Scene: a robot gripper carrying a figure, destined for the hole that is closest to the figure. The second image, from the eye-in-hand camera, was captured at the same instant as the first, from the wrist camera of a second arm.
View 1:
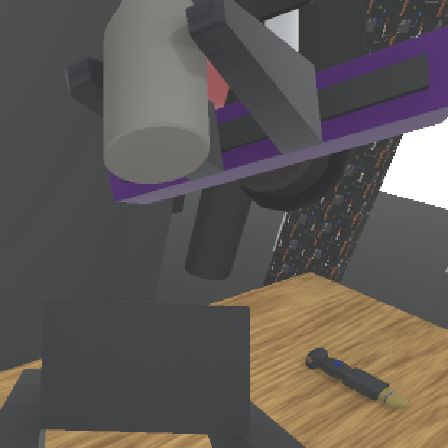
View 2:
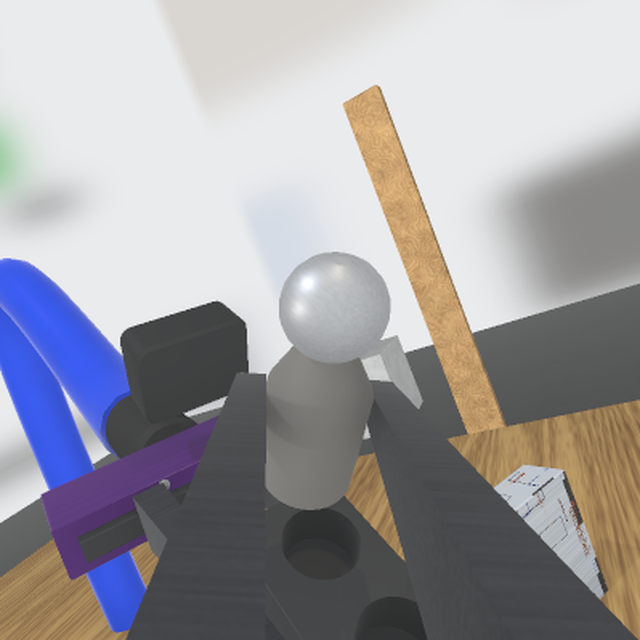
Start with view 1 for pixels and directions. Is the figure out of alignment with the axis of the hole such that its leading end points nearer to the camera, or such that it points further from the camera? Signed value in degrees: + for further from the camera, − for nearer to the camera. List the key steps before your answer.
Leading end at [155, 157]
30 mm back along its center line: [153, 36]
If it were straight, that would be at [157, 26]
The difference has a component of 9.2 px further from the camera
At about 3.32 px/mm, that's 9.2 / 3.32 = 2.8 mm
Its rear end leans asin(2.8 / 30) = 5° that way, so its leading end points nearer to the camera
=> -5
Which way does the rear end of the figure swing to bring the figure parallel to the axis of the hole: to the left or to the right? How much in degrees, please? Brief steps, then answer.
Leading end at [155, 157]
30 mm back along its center line: [153, 36]
If it were straight, that would be at [157, 26]
The difference has a component of 3.4 px to the left
At about 4.54 px/mm, that's 3.4 / 4.54 = 0.7 mm
Its rear end leans asin(0.7 / 30) = 1° that way, so its leading end points to the right
=> 1° right
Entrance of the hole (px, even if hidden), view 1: [122, 317]
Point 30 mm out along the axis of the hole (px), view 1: [125, 181]
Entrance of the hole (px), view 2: [321, 541]
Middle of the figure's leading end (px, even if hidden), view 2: [305, 469]
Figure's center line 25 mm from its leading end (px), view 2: [317, 401]
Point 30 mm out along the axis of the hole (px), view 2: [327, 475]
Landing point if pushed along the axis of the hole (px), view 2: [300, 548]
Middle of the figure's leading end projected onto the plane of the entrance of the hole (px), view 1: [152, 317]
